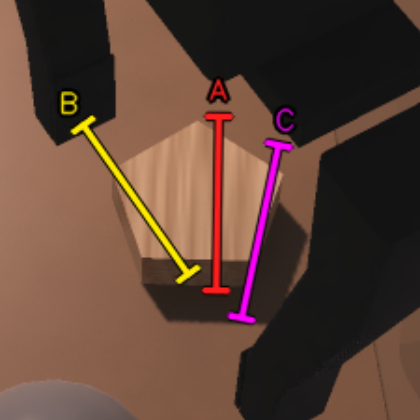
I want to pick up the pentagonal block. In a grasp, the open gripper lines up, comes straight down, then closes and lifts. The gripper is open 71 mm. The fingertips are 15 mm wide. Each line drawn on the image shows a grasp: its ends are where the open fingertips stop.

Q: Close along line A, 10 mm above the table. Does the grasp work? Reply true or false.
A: true
